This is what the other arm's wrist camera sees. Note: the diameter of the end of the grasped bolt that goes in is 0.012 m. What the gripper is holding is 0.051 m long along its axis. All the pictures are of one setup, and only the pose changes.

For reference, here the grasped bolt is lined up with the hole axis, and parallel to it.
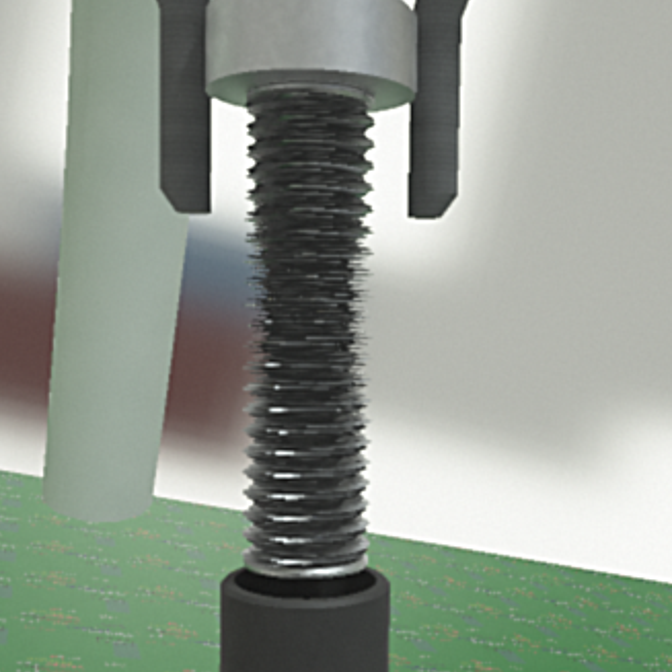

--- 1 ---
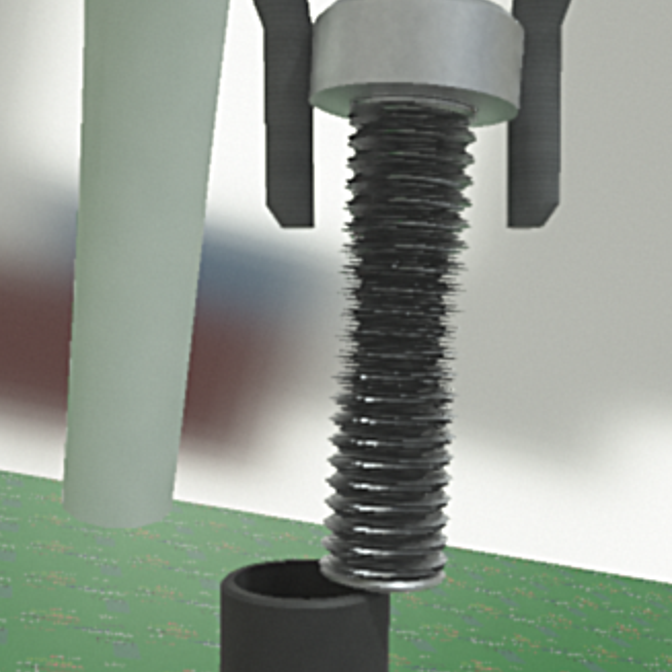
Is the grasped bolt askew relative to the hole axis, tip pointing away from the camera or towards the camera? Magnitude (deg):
Towards, 0.1°
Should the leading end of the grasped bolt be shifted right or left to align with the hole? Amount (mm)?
Left, 7 mm
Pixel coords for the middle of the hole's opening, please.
(305, 578)
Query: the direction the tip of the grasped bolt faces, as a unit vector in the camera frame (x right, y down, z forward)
[-0.06, 0.99, 0.08]

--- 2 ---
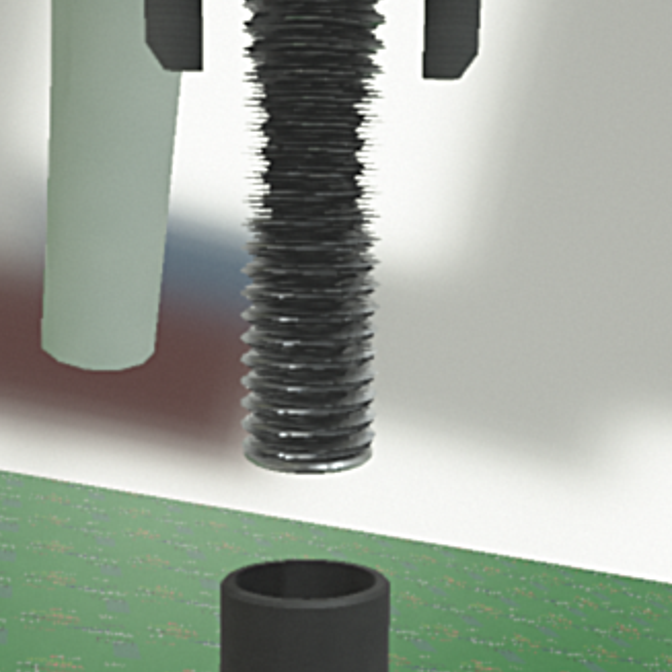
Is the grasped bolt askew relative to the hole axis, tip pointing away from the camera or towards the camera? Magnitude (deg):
Away, 9.2°
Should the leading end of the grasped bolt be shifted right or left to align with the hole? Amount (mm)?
0 mm
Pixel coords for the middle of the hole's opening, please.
(305, 578)
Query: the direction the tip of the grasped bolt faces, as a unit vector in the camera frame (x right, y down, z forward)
[-0.03, 0.97, 0.24]

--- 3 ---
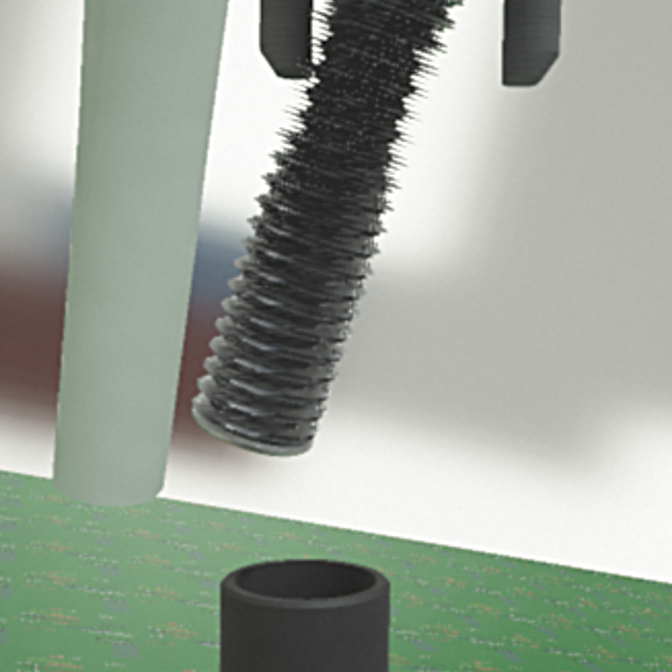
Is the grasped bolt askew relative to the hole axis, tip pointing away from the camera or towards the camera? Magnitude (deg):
Away, 13.9°
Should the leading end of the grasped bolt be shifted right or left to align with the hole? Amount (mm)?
Right, 5 mm
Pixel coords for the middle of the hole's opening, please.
(305, 578)
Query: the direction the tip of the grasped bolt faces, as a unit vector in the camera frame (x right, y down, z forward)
[-0.32, 0.90, 0.28]

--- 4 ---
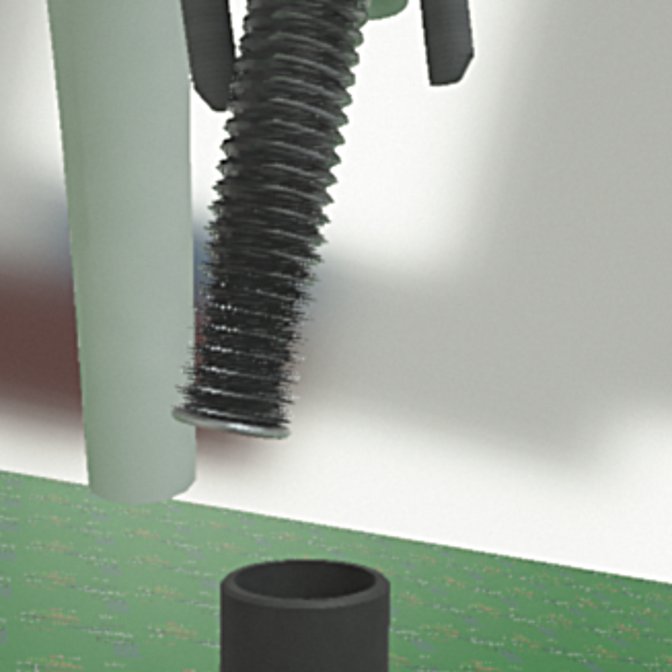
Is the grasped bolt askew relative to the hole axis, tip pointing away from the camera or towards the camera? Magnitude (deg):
Towards, 1.4°
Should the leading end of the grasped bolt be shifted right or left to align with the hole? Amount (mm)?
Right, 7 mm
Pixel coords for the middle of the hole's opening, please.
(305, 578)
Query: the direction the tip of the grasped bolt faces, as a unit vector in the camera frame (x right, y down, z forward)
[-0.19, 0.98, 0.04]

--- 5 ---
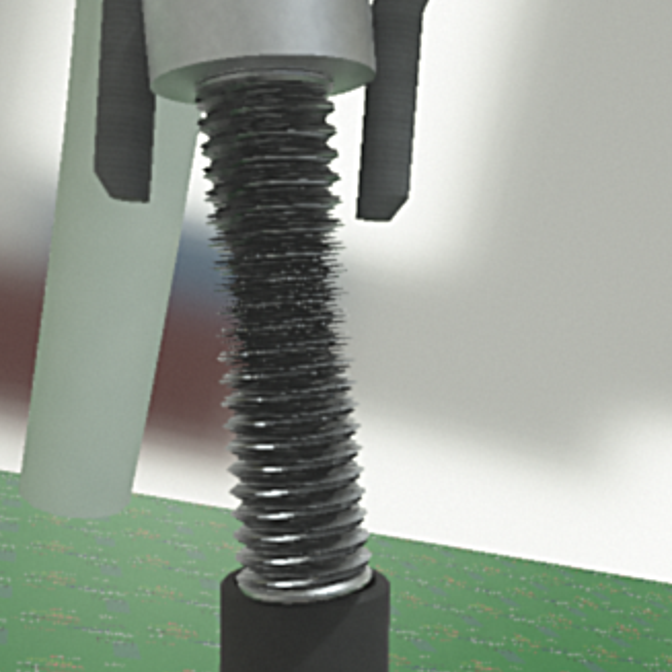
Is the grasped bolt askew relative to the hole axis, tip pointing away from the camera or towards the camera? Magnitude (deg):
Away, 0.7°
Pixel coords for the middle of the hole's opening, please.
(305, 578)
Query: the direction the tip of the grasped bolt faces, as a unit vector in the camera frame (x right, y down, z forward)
[0.07, 0.99, 0.10]

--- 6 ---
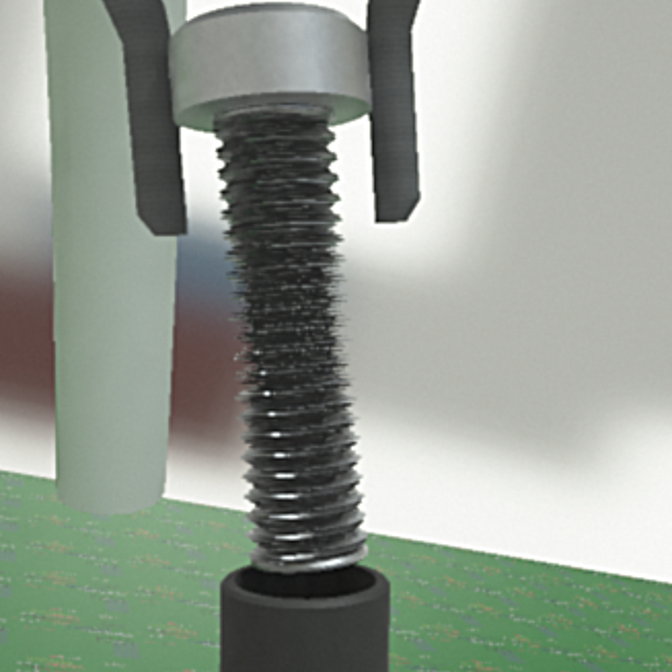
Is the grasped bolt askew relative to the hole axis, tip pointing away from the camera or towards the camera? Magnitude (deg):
Towards, 0.6°
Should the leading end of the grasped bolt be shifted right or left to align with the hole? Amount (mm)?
0 mm
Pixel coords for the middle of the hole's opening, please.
(305, 578)
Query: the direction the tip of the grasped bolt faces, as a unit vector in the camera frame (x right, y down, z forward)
[0.08, 0.99, 0.08]

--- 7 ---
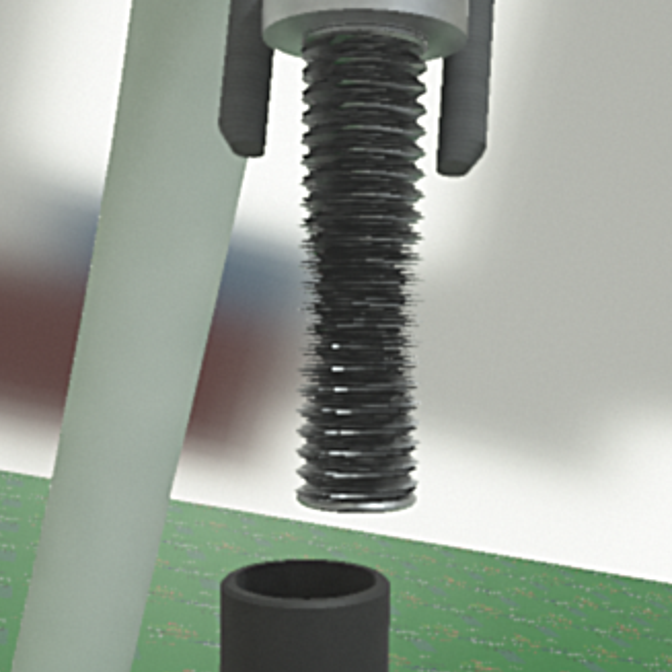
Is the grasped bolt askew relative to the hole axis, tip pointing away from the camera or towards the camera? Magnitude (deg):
0.0°
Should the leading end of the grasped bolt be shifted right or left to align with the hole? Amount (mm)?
Left, 5 mm
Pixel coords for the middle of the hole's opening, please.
(305, 578)
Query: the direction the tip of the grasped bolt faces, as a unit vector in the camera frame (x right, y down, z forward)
[-0.02, 1.00, 0.09]
